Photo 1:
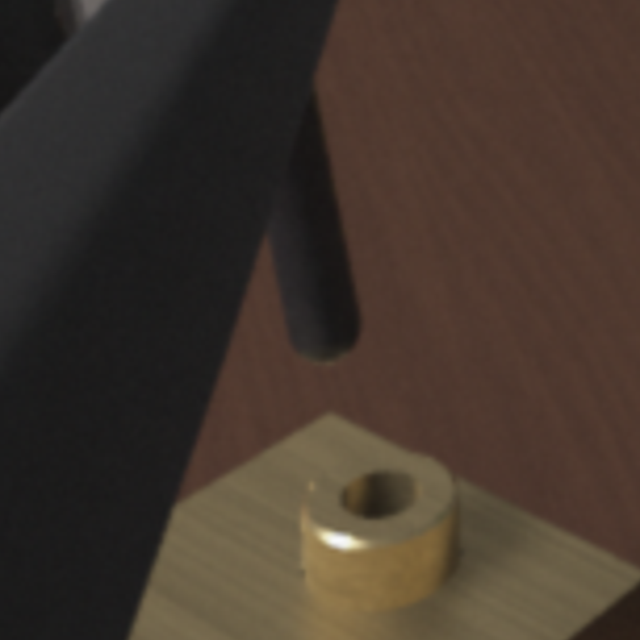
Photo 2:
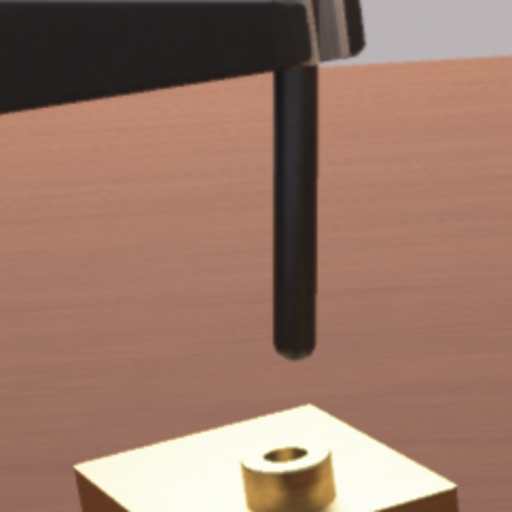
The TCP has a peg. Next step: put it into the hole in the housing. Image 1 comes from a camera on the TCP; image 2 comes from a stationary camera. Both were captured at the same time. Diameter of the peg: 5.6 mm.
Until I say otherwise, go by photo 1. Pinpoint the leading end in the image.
(330, 358)
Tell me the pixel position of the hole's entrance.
(380, 494)
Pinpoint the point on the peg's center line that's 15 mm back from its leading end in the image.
(295, 183)
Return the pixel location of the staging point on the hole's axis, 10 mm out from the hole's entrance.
(376, 386)
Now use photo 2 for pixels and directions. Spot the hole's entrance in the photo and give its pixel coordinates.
(285, 454)
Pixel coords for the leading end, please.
(294, 361)
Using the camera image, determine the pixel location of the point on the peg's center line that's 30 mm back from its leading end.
(295, 127)
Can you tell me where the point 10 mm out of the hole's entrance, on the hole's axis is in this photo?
(275, 382)
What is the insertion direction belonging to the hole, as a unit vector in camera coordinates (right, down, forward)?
[0.05, 0.92, 0.40]
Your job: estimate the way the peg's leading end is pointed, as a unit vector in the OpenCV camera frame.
[-0.06, 0.96, 0.28]
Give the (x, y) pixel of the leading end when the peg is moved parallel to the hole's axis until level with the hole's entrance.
(305, 445)
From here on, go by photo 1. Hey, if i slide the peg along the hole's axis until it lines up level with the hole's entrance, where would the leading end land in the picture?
(337, 486)
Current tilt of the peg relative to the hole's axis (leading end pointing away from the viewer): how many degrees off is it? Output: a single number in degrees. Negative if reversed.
-6
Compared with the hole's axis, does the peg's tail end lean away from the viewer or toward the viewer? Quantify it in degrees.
Away, 6°
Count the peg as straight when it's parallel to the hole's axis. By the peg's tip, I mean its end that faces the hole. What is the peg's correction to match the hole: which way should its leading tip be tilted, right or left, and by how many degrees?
Left, 7 degrees
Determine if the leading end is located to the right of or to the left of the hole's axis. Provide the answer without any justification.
Left
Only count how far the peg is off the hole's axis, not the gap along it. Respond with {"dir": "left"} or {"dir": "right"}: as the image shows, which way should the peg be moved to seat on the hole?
{"dir": "right"}
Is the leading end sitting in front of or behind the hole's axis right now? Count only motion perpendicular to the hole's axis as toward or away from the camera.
Behind
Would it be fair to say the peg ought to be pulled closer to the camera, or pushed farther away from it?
pulled
